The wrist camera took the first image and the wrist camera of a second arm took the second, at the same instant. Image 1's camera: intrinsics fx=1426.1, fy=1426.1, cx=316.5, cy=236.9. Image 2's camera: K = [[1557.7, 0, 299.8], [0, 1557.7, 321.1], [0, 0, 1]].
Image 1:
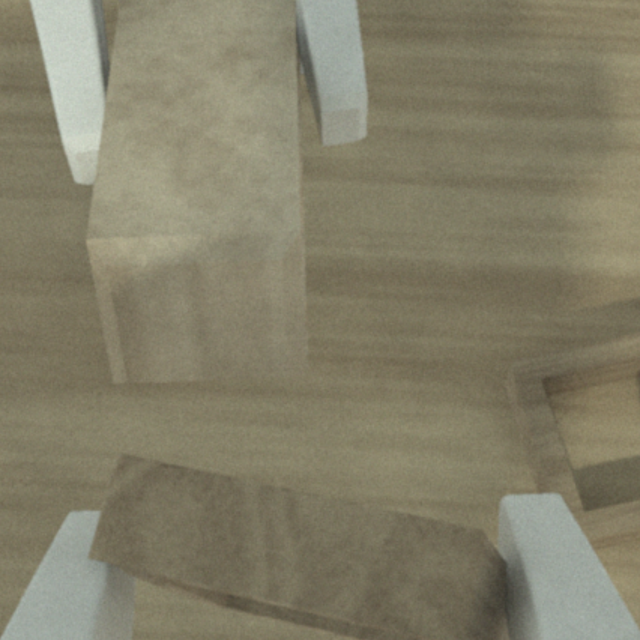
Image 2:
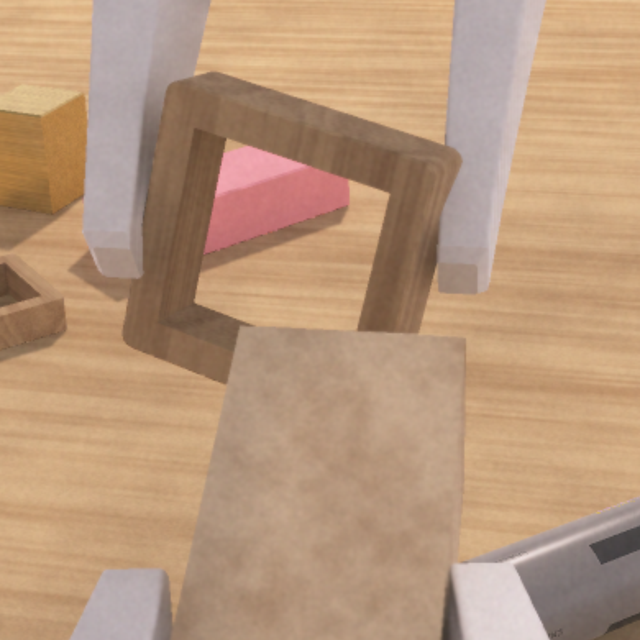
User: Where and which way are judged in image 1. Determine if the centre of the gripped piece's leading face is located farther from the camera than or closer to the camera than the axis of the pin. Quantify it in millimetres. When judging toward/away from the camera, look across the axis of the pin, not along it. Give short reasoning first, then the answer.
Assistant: Image 1: leading end at (333, 522), pin at (201, 323)
Image 2: leading end at (268, 261), pin at (358, 391)
Let g be the gap along the axis, d the offset away from image 1's camera, and s the offset to the right in image 1
s ≈ 13.5 mm
In image 1 it looks 18.6 mm out along the axis: 0.72 g + 0.69 d - 0.04 s = 18.6
In image 2 it looks 13.4 mm out along the axis: 0.76 g - 0.64 d - 0.13 s = 13.4
Solving: g = 23.0 mm, d = 3.7 mm
Final answer: 3.7 mm farther

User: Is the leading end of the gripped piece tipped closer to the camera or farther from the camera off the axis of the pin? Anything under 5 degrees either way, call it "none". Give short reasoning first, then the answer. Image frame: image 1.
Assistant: If it were straight, the gripped piece would be seen about 54° from end-on
It's seen about 83° from end-on
Its rear end leans 83 - 54 = 29° farther from the camera, so its leading end points closer to the camera
Final answer: Closer

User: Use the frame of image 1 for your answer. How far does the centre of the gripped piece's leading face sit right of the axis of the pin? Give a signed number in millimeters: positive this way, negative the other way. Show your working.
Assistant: Leading end at (333, 522), pin at (201, 323)
Gap along the axis ≈ 23.1 mm
Pushed straight on, it lands at (326, 348)
Its miss has a component of 125.4 px right
Scale that way ≈ 9.28 px/mm
Offset = 125.4 / 9.28 = 13.5 mm
Final answer: 13.5

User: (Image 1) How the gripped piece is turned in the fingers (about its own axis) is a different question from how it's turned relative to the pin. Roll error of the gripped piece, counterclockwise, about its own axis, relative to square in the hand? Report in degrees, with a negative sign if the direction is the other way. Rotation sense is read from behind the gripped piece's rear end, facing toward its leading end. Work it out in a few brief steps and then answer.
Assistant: Across its leading end, its midline runs from (172, 487) to (506, 559)
Square in the fingers, that would run from (164, 481) to (506, 564)
So it's rolled about 13° counterclockwise
Final answer: 13

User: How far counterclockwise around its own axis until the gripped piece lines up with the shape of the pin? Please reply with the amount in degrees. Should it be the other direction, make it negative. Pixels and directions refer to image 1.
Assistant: -8

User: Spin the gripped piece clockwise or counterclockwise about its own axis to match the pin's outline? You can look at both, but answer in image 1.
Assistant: Clockwise
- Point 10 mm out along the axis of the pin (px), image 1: (198, 394)
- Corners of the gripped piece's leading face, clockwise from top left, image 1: (111, 451), (485, 529), (524, 583), (221, 517)
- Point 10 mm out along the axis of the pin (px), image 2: (368, 321)
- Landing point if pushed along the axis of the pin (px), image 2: (235, 412)

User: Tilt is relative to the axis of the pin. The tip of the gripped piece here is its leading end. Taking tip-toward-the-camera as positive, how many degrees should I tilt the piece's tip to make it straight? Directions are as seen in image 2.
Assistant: -26 degrees

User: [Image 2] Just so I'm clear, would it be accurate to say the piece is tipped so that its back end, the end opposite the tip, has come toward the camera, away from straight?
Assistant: No

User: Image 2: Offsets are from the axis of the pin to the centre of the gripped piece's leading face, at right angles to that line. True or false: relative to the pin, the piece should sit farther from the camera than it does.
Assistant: False

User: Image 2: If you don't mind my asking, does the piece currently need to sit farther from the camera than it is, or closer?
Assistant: closer
